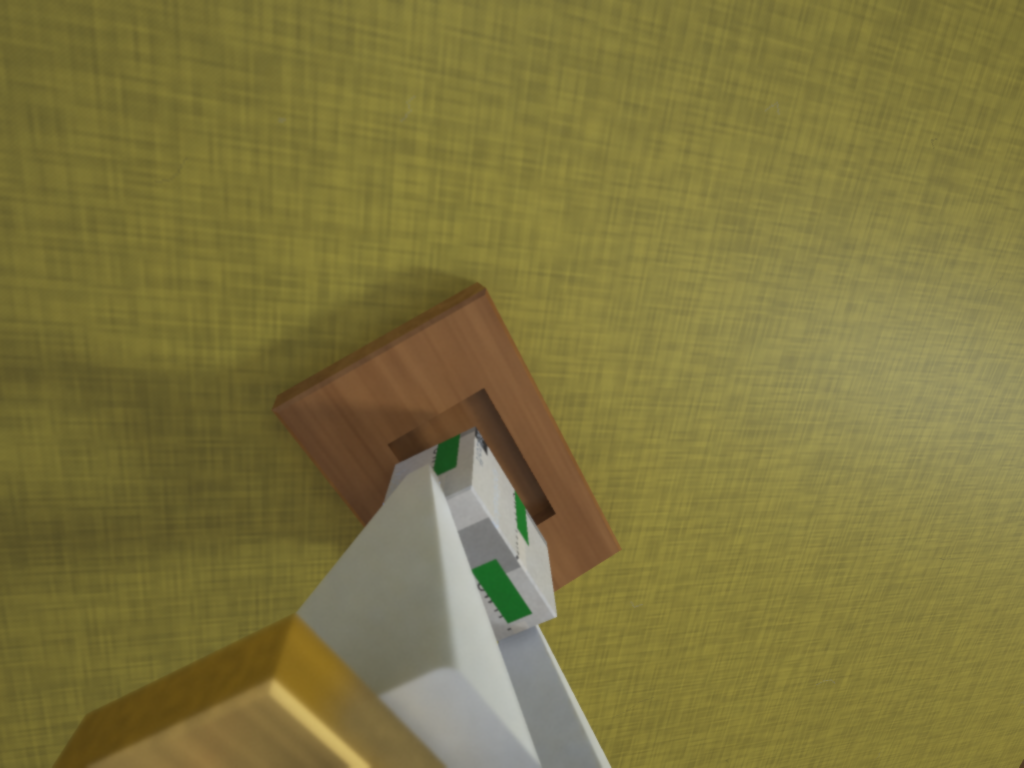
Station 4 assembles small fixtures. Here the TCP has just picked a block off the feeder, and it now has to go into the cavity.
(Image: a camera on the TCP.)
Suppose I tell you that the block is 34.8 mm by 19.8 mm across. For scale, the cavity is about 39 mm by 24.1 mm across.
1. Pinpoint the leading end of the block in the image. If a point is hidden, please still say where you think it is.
x=474, y=503
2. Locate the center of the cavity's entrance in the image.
x=477, y=481
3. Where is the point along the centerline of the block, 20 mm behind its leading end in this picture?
x=470, y=565
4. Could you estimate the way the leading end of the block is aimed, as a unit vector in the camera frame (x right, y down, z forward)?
[-0.03, -0.39, 0.92]
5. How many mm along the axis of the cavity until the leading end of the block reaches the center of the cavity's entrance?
3.3 mm
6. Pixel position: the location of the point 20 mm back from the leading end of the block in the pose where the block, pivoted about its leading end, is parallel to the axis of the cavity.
x=495, y=557
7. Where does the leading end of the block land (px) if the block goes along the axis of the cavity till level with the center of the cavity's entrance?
x=471, y=496
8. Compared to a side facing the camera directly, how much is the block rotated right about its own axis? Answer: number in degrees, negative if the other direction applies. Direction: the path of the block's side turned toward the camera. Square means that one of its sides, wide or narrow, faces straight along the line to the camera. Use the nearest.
-31
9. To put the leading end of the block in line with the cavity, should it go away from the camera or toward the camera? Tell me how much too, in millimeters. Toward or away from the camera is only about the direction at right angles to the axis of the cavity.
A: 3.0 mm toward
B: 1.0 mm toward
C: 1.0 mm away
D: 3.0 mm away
A
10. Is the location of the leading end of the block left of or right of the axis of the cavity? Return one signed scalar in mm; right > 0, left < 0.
-2.7
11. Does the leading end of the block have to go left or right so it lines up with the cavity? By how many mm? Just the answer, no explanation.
Right, 2.7 mm
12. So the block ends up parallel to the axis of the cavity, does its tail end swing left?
No
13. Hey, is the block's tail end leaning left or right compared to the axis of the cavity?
Left
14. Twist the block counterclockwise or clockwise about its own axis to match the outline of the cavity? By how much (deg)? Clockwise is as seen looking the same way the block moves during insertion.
Clockwise, 1°
